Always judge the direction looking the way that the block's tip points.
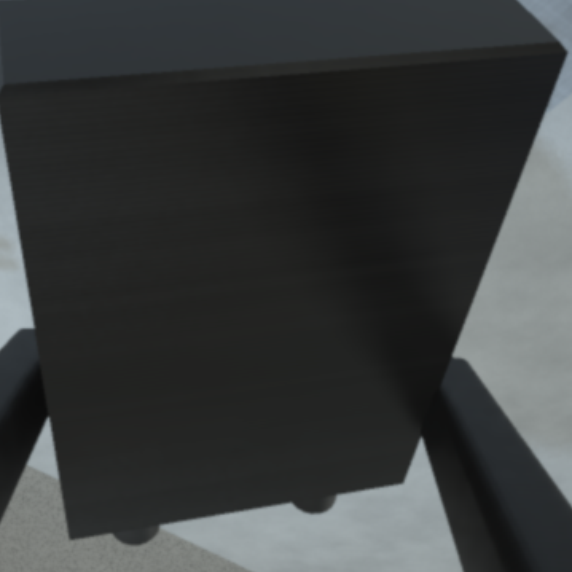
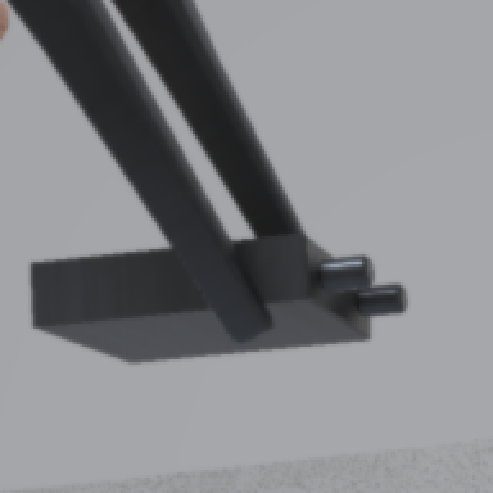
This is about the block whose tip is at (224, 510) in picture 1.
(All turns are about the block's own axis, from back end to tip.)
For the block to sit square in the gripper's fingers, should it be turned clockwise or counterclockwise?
clockwise
